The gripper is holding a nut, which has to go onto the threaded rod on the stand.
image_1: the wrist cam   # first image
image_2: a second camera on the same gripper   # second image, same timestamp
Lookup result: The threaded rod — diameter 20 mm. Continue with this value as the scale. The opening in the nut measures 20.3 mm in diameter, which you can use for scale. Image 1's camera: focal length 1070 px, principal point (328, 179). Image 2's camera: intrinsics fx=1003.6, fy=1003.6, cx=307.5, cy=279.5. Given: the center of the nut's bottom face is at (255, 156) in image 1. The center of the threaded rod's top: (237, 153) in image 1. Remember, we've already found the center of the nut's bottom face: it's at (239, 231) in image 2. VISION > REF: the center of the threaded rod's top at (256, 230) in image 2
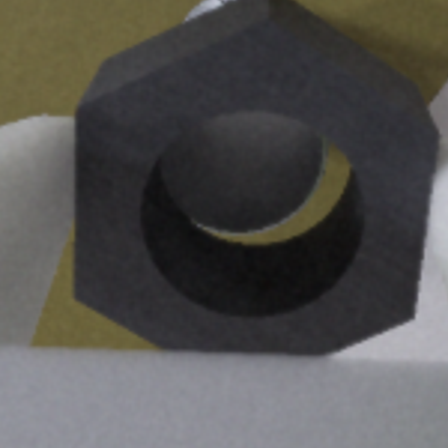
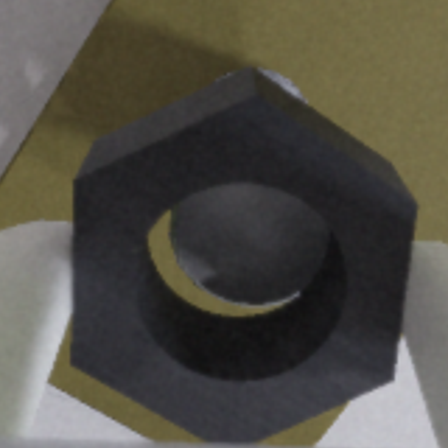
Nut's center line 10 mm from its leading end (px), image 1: (254, 190)
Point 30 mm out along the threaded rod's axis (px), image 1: (232, 269)
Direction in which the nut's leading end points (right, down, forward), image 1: [-0.05, -0.35, 0.93]
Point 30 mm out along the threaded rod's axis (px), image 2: (261, 347)
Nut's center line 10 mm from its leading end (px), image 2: (240, 261)
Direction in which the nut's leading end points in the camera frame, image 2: [-0.08, -0.35, 0.93]
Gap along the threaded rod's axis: 0.6 mm
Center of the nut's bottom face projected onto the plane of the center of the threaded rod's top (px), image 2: (239, 230)
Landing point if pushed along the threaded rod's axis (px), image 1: (255, 154)
